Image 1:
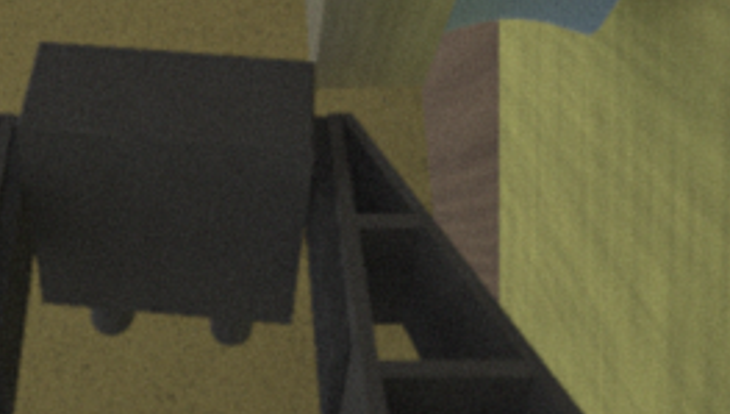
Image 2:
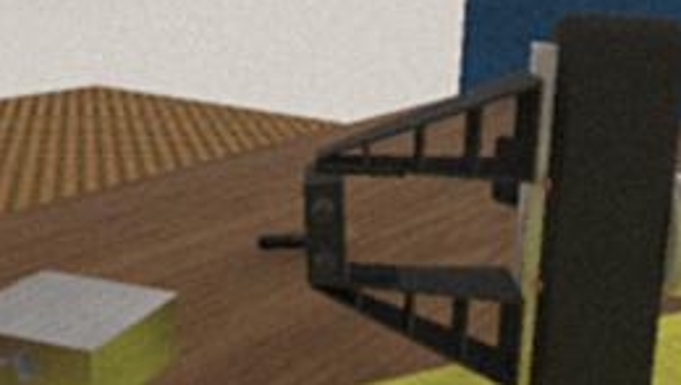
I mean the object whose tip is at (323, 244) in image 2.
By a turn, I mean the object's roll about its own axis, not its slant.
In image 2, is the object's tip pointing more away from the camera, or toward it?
toward
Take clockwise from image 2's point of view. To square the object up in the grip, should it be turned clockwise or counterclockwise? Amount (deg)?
clockwise, 4.7°
